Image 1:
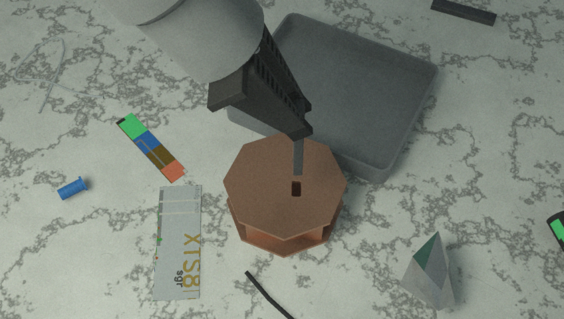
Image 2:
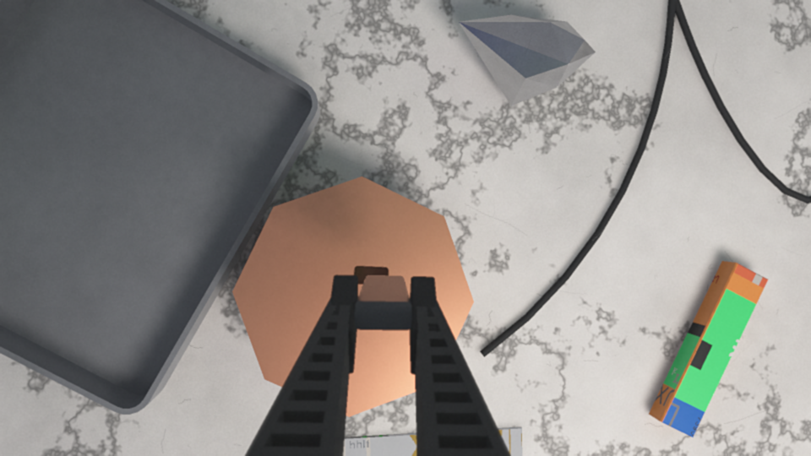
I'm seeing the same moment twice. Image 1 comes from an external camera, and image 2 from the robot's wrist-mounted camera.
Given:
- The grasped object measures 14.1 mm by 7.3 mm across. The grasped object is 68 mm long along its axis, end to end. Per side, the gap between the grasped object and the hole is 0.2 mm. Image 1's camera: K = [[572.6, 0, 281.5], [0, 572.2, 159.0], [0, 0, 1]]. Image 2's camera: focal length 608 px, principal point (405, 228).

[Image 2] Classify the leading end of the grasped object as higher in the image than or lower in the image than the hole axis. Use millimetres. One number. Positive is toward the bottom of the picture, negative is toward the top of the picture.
0
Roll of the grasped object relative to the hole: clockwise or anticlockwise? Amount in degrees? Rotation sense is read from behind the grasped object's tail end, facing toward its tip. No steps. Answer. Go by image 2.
anticlockwise, 2 deg
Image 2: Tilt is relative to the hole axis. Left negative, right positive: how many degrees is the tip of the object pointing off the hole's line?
4°
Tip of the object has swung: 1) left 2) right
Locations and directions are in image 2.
2
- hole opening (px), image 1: (296, 188)
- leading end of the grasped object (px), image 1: (297, 167)
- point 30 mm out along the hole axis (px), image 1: (297, 169)
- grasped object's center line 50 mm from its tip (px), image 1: (298, 125)
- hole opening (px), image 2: (371, 275)
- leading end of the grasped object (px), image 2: (384, 285)
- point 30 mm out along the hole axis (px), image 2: (374, 282)
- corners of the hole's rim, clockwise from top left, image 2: (354, 265), (388, 267), (387, 285), (353, 283)
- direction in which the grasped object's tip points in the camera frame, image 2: [-0.03, -0.02, 1.00]
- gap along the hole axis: 37 mm
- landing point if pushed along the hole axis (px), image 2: (379, 276)
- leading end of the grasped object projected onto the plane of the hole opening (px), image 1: (296, 192)
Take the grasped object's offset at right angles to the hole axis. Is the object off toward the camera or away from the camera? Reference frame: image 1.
toward the camera
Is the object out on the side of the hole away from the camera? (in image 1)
No
